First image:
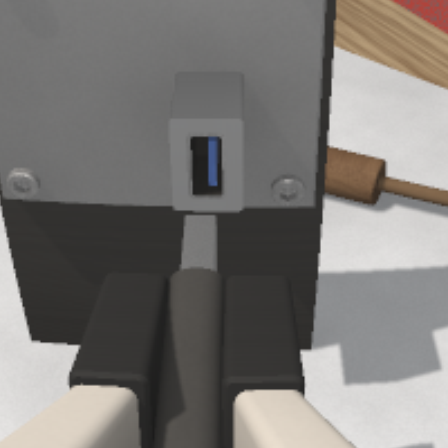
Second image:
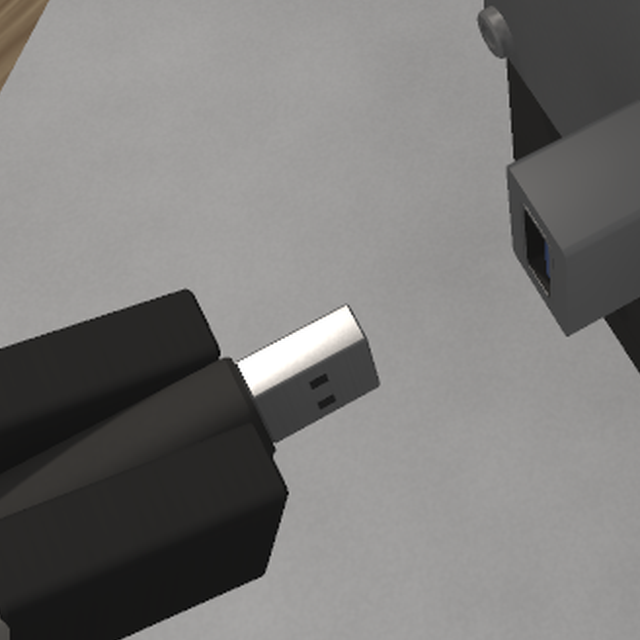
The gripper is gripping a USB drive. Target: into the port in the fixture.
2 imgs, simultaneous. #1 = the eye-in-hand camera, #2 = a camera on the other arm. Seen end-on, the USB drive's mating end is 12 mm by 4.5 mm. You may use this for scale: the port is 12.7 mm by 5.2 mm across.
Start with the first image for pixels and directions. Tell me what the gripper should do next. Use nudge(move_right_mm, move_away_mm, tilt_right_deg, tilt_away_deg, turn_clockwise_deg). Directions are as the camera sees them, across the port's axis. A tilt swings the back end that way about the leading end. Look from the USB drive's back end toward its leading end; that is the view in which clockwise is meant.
nudge(0.0, 0.2, 0, 0, 0)
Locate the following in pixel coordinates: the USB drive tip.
x=201, y=244
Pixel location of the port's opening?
x=206, y=167
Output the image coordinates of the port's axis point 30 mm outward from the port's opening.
x=199, y=293
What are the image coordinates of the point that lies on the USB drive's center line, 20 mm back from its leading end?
x=196, y=345
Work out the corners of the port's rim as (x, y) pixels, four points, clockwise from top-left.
x=190, y=136, x=221, y=136, x=222, y=196, x=192, y=195
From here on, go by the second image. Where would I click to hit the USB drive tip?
x=365, y=345
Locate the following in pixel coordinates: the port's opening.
x=537, y=254
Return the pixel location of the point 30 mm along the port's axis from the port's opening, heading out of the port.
x=272, y=395
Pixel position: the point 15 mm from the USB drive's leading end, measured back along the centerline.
x=225, y=420
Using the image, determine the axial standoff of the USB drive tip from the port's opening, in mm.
19.9
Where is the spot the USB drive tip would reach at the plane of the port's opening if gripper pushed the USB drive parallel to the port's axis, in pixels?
x=537, y=253
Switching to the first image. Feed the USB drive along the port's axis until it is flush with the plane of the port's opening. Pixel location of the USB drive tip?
x=206, y=166
